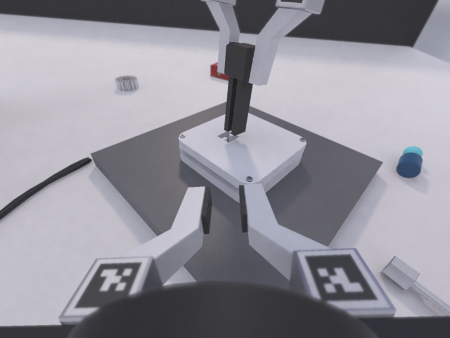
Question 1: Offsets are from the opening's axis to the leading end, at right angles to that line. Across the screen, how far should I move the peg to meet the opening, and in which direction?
4.9 mm to the left
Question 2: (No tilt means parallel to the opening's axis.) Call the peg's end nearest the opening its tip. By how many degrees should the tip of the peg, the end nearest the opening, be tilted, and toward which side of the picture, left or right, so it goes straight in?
2° to the right
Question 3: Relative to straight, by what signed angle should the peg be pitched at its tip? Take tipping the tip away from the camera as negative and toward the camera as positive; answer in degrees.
-3°
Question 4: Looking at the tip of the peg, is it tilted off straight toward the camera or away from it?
Toward
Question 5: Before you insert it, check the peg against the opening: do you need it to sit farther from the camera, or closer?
Farther
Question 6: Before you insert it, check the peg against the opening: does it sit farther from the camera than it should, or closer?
Closer
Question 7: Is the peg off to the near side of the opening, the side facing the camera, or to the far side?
near
